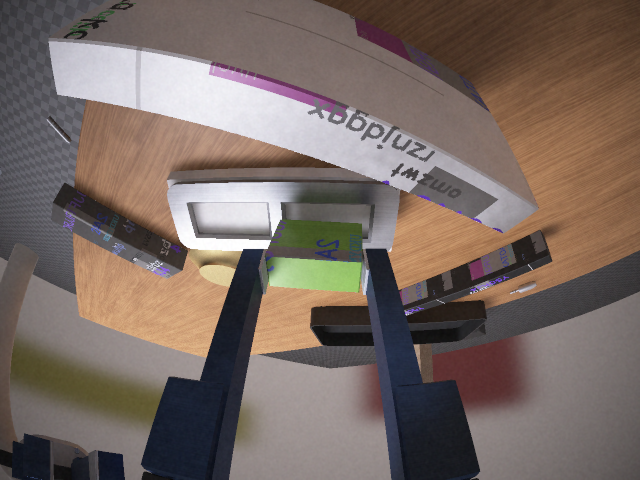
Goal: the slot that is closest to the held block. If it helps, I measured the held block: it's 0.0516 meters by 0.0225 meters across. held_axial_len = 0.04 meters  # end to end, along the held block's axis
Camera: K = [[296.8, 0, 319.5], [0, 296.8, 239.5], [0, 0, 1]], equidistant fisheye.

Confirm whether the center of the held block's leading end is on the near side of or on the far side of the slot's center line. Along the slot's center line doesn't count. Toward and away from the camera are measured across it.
far side
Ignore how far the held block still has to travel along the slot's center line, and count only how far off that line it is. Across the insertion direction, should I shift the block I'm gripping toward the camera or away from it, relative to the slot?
I should shift it toward the camera.
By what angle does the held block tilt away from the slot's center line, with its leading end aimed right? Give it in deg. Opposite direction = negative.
3
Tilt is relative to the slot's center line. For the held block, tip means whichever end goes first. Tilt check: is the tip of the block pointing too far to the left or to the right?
right
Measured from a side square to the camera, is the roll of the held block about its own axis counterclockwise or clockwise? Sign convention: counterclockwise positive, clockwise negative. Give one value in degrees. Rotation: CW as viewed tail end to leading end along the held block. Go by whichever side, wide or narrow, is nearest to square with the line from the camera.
9
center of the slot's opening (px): (327, 223)
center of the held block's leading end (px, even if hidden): (320, 235)
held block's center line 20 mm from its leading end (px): (317, 253)
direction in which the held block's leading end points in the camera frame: [0.11, -0.55, 0.83]
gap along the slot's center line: 3 mm
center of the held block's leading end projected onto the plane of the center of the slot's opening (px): (321, 233)
